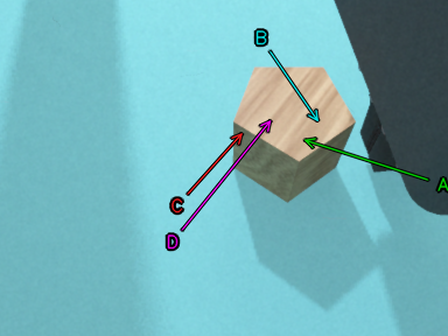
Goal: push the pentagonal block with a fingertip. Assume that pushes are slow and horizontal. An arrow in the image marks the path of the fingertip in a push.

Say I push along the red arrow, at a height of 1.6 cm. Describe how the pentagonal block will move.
It slides, and turns clockwise by about 35° (seen from above).
